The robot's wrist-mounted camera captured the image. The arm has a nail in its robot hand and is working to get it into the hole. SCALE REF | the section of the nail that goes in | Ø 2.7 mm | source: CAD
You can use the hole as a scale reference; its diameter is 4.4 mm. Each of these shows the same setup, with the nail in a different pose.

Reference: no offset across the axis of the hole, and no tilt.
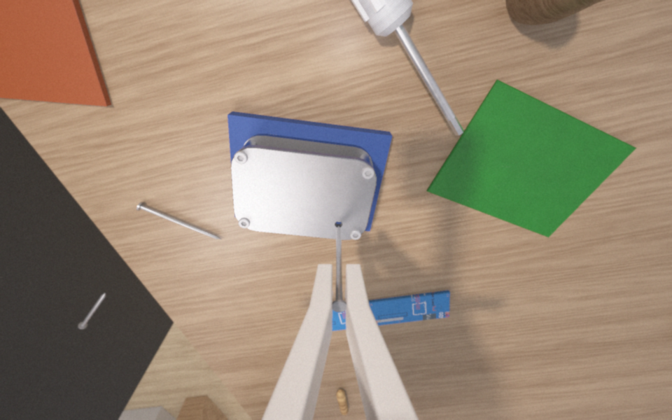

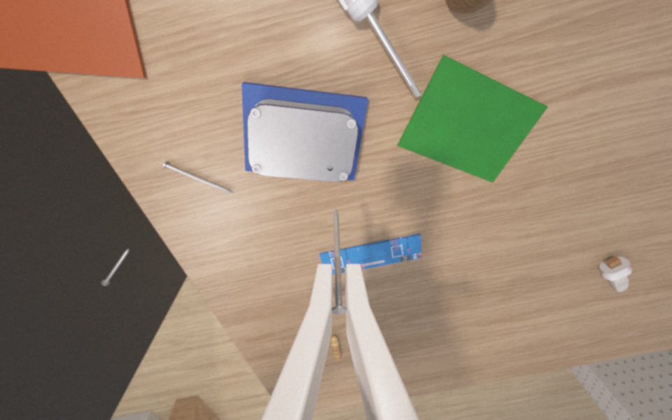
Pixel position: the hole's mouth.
(330, 168)

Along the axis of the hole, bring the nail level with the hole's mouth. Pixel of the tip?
(330, 163)

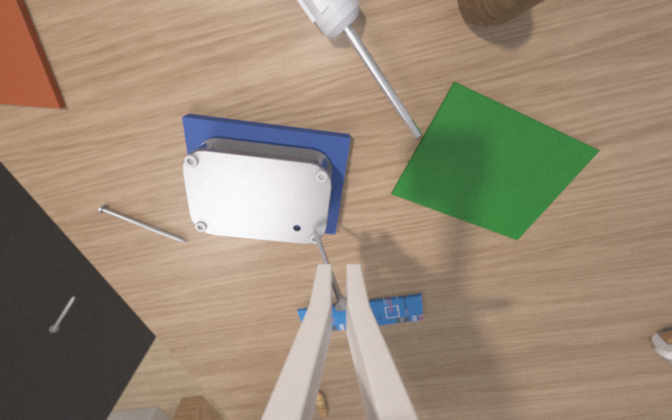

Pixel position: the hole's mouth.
(296, 228)

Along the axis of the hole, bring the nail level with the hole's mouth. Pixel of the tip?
(313, 228)
